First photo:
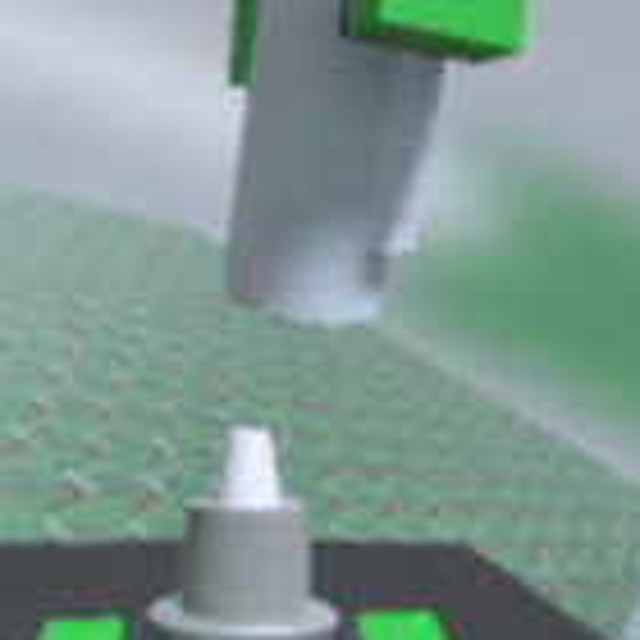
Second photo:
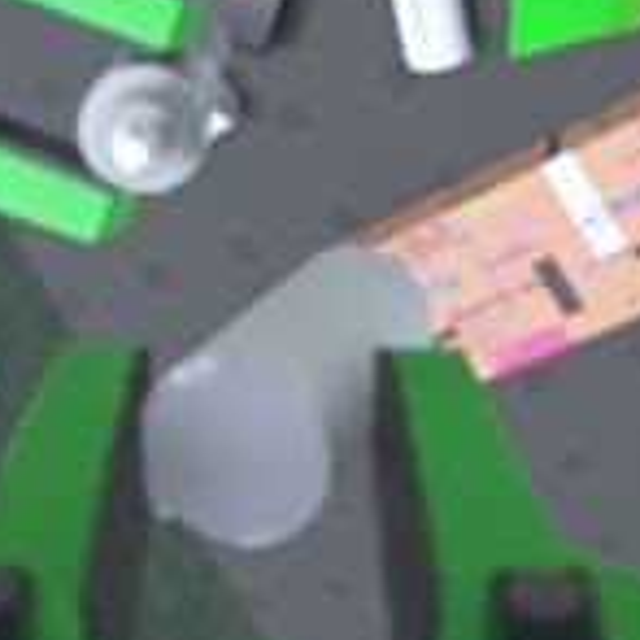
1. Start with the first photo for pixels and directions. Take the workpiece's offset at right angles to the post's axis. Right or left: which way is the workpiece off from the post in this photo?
It's off to the right.
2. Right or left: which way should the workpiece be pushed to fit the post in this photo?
It should be pushed to the left.
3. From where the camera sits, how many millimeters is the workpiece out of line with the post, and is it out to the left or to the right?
4 mm, to the right
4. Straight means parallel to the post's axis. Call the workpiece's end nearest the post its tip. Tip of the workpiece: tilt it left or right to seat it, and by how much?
Right by 7°
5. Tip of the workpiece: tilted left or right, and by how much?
Left by 7°
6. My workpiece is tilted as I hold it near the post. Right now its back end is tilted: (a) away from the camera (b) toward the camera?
b
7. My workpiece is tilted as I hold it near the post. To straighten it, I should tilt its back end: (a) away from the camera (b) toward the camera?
a
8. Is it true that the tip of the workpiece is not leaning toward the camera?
Yes
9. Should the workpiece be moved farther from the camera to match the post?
No
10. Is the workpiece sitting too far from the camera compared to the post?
Yes
